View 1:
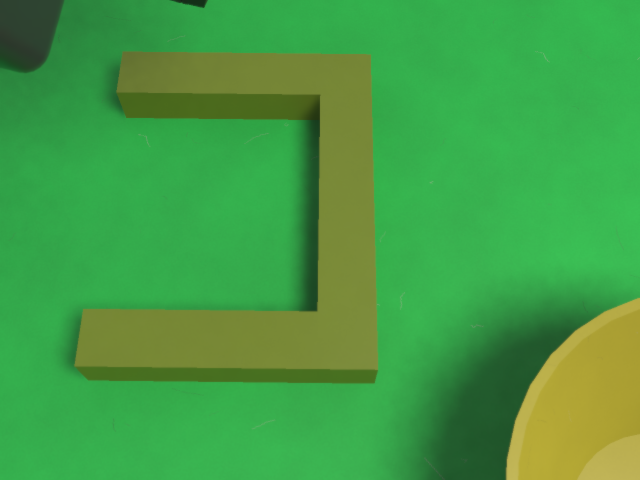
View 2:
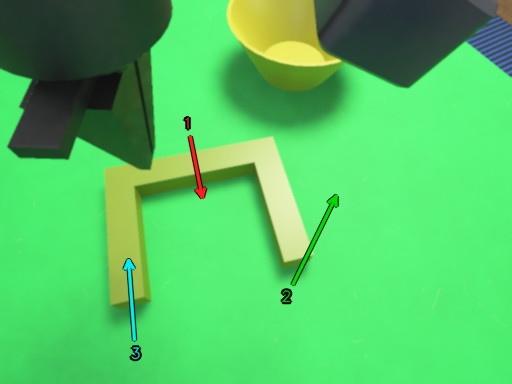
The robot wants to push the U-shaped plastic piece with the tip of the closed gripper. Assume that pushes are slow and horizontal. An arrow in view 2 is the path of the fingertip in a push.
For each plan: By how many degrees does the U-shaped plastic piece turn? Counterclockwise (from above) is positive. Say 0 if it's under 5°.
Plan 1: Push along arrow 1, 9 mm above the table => 0
